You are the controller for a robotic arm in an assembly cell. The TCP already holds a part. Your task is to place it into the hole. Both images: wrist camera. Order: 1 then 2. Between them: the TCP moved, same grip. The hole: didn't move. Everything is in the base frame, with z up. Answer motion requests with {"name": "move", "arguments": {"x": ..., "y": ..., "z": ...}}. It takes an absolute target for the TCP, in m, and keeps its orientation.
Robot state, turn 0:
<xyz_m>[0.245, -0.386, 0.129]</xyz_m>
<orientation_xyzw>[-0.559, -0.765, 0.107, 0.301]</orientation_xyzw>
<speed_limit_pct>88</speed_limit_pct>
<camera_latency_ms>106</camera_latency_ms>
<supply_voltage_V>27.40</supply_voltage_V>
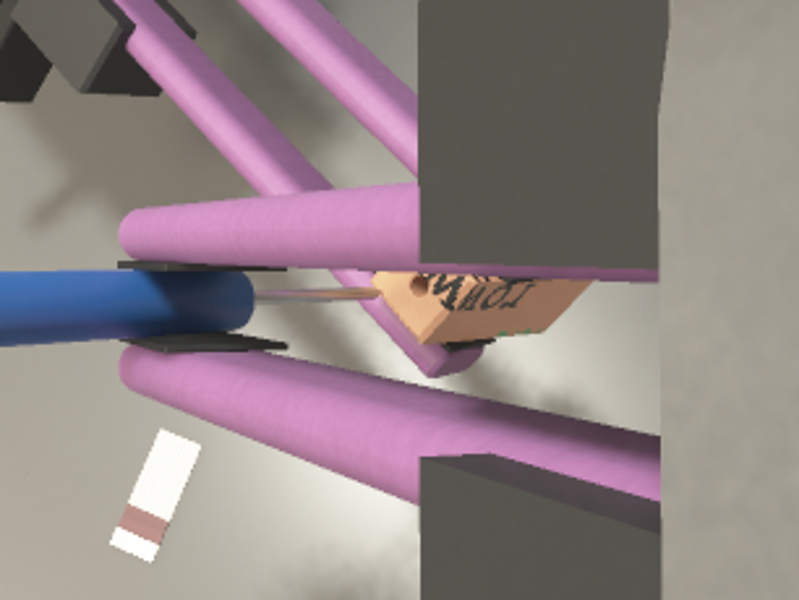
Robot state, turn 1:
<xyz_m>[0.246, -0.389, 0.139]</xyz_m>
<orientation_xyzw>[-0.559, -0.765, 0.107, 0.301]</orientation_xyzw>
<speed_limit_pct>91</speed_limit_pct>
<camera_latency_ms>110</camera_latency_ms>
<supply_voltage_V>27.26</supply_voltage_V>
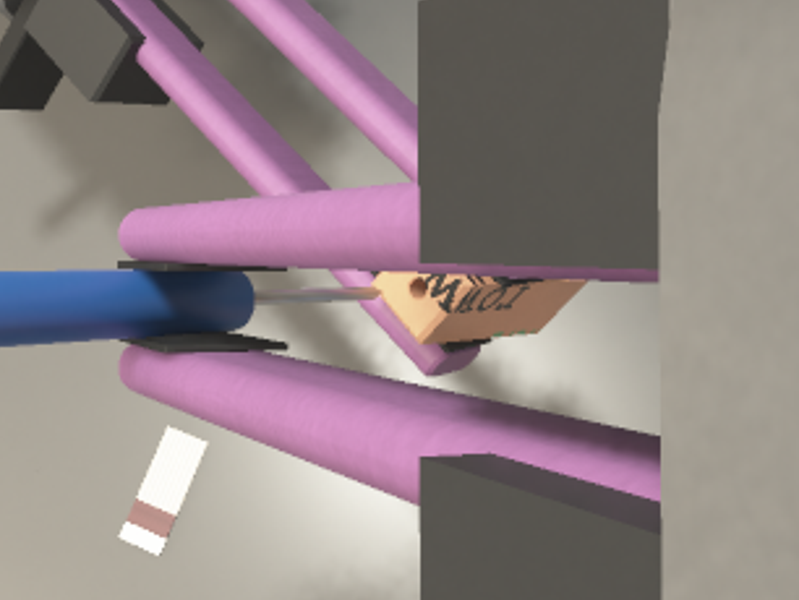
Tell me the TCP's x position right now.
0.246 m
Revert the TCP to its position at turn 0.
{"name": "move", "arguments": {"x": 0.245, "y": -0.386, "z": 0.129}}
